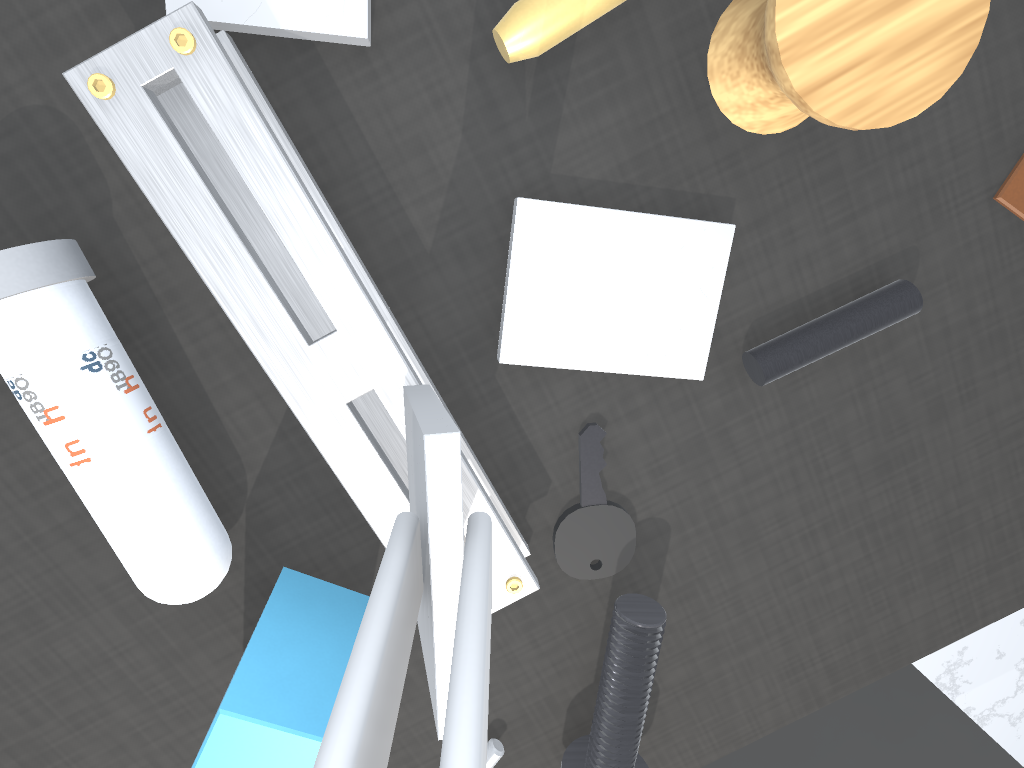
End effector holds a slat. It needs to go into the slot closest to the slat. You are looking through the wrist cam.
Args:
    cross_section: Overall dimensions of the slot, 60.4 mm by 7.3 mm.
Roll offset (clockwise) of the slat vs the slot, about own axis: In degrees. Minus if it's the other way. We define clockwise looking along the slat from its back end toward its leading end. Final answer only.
27.0

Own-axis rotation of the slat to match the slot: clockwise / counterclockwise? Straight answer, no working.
Counterclockwise

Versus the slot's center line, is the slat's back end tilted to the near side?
Yes

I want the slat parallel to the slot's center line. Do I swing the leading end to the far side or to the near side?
Near side

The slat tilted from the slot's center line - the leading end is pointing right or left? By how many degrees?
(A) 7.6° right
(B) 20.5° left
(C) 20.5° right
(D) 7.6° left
D

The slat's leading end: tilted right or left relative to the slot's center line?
Left
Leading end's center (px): [421, 500]
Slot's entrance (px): [422, 495]
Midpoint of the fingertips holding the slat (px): [445, 552]
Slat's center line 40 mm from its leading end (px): [446, 584]
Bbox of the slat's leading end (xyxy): [403, 384, 439, 609]
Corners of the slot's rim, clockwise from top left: [346, 403], [373, 389], [489, 577], [465, 589]
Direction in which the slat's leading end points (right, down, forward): [-0.25, -0.19, 0.95]
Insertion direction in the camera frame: [-0.11, -0.27, 0.96]
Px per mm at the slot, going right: 4.0
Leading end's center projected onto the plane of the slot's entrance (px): [422, 495]
